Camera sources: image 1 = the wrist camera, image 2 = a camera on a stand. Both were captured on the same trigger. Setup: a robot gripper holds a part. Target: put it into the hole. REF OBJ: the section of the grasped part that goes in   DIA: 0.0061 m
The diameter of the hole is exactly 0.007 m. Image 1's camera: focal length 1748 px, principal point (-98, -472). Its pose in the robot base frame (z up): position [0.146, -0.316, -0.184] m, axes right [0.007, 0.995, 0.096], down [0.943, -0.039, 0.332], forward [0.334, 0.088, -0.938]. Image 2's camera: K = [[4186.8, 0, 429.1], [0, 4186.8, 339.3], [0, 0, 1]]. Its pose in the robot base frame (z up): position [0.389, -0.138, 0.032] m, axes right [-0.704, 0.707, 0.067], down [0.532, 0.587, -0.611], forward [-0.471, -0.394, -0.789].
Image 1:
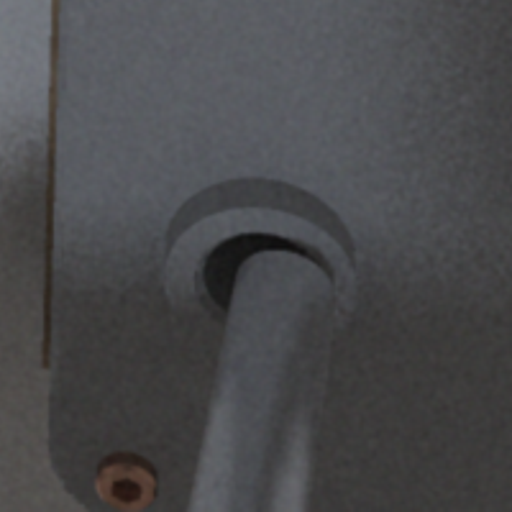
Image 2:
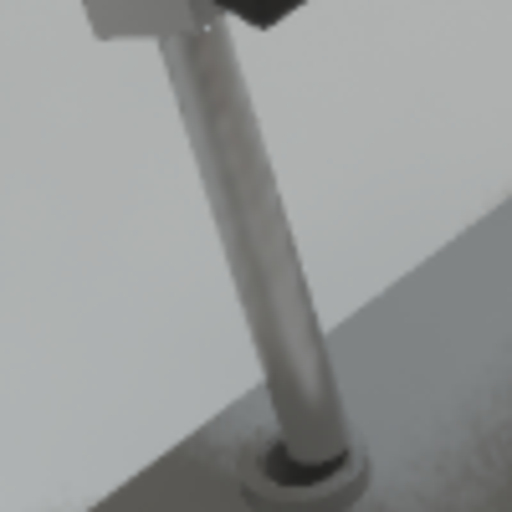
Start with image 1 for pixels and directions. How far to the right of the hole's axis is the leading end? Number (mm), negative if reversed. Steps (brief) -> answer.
Leading end at (285, 291), hole at (259, 285)
Gap along the axis ≈ 1.6 mm
Pushed straight in, it lands at (284, 272)
Its miss has a component of 25.0 px to the right
Scale that way ≈ 16.48 px/mm
Offset = 25.0 / 16.48 = 1.5 mm
So: 1.5

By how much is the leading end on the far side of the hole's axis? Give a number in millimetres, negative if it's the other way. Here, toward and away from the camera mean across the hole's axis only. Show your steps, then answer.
Image 1: leading end at (285, 291), hole at (259, 285)
Image 2: leading end at (319, 441), hole at (302, 455)
Let g be the gap along the axis, d the offset away from image 1's camera, and s the offset to the right in image 1
s ≈ 1.5 mm
In image 1 it looks 0.3 mm out along the axis: 0.67 g + 0.74 d - 0.01 s = 0.3
In image 2 it looks 0.9 mm out along the axis: 0.74 g - 0.45 d - 0.51 s = 0.9
Solving: g = 1.6 mm, d = -1.0 mm
So: -1.0

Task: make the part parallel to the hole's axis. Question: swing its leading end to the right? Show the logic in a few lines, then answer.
Leading end at (285, 291)
10 mm back along its center line: (263, 419)
If it were straight, that would be at (291, 423)
The difference has a component of 28.0 px to the left
At about 18.35 px/mm, that's 28.0 / 18.35 = 1.5 mm
Its tail end leans asin(1.5 / 10) = 9° that way, so its leading end points to the right
So: no
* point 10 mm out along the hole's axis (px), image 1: (264, 414)
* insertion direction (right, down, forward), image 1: [0.17, -0.33, 0.93]
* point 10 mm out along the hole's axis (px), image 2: (285, 372)
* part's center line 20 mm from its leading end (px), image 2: (263, 259)
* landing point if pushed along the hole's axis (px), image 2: (322, 455)

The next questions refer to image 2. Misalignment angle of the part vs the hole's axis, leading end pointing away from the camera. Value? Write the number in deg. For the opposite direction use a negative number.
-7

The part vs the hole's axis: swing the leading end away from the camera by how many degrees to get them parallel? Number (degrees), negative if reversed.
7
